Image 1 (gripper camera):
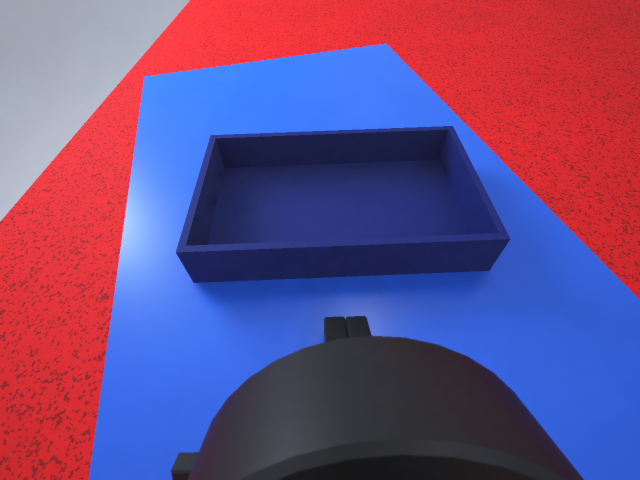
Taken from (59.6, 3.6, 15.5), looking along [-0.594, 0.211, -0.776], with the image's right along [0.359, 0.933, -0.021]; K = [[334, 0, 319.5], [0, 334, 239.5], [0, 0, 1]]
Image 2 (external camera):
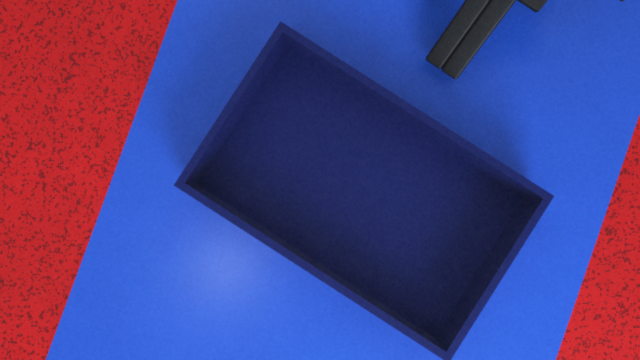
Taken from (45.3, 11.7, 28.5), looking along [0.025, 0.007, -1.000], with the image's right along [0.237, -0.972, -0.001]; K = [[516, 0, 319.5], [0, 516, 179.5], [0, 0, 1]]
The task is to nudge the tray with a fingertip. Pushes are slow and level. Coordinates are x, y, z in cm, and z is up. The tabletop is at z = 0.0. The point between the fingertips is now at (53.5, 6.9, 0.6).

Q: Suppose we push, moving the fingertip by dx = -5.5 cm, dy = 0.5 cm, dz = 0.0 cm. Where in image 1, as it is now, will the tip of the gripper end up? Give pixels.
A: (315, 238)

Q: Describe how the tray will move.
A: It slides, and turns clockwise by about 5° (seen from above).

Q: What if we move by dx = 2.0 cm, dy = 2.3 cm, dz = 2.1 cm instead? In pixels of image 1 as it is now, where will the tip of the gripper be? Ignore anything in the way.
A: (418, 326)
